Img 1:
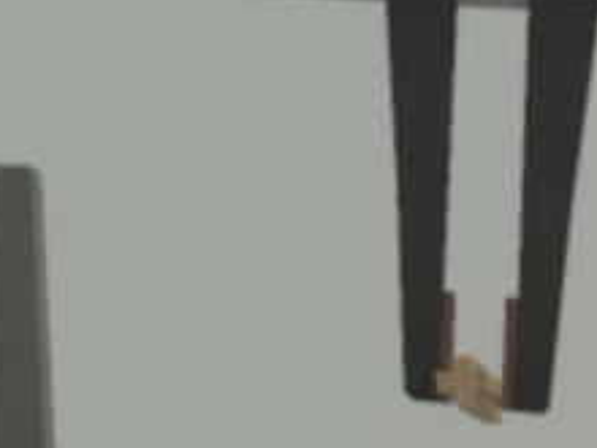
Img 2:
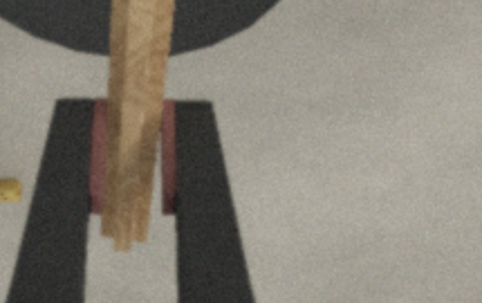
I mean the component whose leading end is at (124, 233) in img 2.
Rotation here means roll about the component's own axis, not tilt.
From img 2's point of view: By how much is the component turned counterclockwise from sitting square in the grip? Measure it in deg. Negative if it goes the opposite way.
-6.9
